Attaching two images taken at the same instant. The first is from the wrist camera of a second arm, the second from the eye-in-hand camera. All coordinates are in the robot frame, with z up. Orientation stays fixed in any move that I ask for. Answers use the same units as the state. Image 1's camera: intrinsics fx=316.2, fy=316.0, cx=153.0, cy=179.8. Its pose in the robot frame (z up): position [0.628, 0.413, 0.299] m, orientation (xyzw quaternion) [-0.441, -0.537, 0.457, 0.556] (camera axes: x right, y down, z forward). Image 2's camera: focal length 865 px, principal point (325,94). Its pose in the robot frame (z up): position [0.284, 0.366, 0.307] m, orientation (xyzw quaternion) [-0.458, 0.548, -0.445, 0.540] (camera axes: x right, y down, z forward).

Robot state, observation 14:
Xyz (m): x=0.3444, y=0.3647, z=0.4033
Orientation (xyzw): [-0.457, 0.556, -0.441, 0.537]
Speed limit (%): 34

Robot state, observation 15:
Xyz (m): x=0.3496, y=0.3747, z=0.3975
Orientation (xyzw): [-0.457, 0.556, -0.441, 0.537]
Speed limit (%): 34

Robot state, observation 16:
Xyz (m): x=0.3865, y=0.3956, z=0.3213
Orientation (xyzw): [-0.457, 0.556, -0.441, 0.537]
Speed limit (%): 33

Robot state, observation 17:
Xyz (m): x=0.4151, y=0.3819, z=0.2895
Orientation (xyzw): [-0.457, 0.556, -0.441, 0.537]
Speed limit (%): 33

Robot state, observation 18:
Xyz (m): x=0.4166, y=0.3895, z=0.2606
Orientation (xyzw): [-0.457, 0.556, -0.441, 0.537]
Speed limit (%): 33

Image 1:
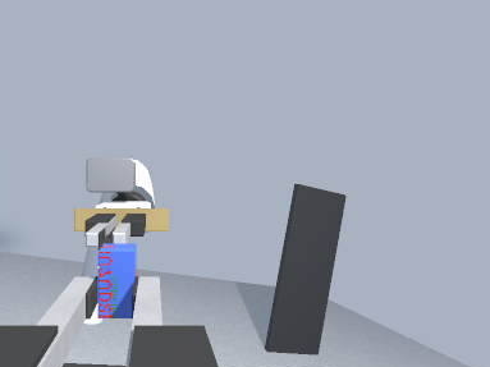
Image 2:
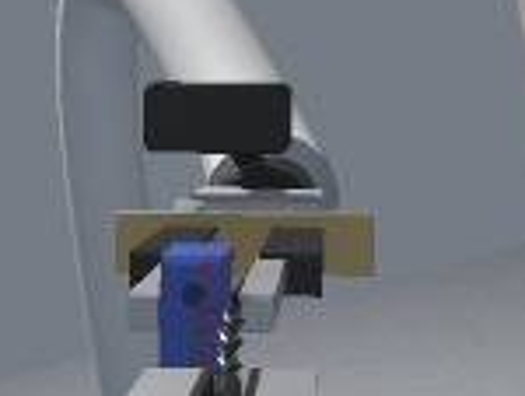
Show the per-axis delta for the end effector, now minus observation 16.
x=0.0301, y=-0.0061, z=-0.0607
